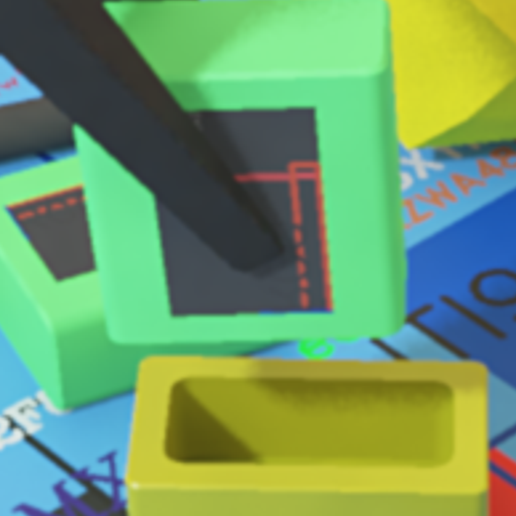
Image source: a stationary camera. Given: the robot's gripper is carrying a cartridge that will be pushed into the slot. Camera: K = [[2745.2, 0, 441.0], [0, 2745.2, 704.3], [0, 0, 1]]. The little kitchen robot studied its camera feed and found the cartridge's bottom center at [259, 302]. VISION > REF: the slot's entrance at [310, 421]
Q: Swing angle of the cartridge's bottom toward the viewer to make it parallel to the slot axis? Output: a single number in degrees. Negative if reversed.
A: 0
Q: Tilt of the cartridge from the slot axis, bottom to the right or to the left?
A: right
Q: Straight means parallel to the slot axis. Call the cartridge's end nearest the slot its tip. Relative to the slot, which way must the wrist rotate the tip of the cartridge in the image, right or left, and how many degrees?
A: Left, 3 degrees
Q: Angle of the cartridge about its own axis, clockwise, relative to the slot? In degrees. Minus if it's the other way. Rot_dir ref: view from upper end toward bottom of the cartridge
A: 0
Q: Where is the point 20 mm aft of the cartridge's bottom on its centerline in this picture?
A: [246, 184]
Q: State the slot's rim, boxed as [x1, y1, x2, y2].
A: [161, 376, 454, 468]
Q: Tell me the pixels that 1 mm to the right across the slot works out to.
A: 6.8
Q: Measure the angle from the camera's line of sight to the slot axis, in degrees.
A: 50
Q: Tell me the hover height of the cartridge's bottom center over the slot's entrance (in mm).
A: 22.6
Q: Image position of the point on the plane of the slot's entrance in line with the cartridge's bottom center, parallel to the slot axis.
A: [264, 424]
